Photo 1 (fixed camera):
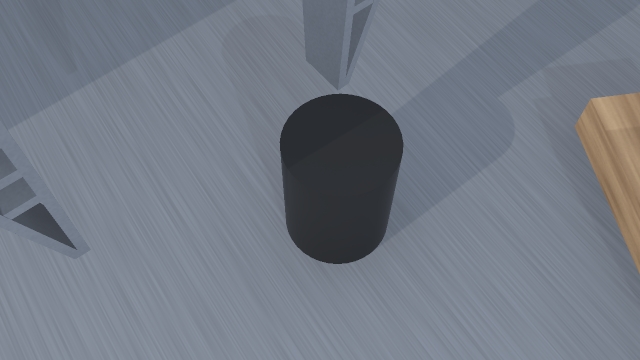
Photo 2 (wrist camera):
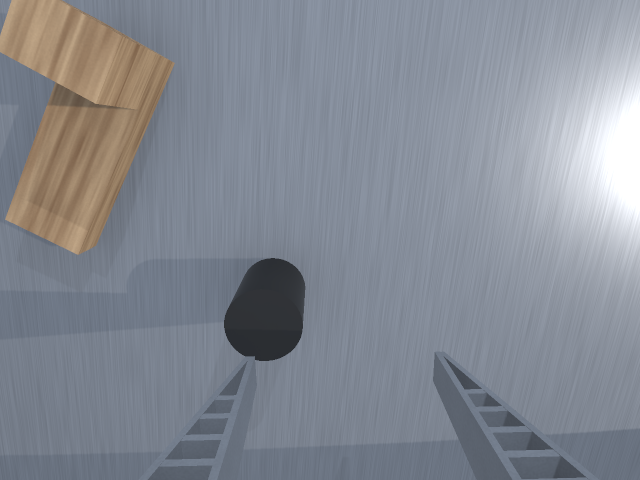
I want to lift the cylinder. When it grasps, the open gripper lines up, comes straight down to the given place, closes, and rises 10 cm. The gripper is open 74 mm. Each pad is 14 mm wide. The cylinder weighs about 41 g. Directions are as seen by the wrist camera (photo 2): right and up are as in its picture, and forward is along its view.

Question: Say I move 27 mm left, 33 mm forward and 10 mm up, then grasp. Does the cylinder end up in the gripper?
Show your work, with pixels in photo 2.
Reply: Open fingertips: (212, 329) and (361, 325)
Their height above the table: 30 mm
Way in: clear.
The fingers overlap it by 16 mm from their tips.
Width at the pads: 34 mm
Once gripped, the pads press on it about 10° from head-on.
Weight: about 41 g
Center of mass: (269, 305), 9 mm horizontally from the middle of where it's gripped
The pads can hold that.
Answer: Yes

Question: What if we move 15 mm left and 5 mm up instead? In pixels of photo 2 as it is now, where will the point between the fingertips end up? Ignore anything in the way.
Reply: (308, 356)

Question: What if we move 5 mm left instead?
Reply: (332, 368)

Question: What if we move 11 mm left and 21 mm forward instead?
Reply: (319, 354)

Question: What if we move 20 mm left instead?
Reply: (296, 368)

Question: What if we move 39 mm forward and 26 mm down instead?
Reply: (340, 395)

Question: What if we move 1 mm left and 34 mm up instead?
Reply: (343, 285)

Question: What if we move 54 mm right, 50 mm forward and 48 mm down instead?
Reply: (439, 427)
